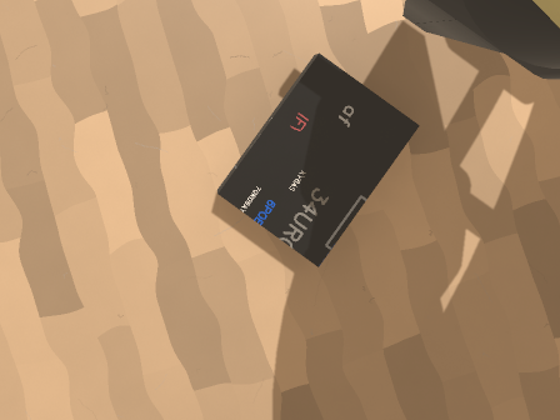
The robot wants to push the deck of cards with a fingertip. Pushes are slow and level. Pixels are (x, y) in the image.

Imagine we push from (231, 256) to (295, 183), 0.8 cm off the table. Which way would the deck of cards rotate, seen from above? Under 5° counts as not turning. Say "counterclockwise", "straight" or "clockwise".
straight
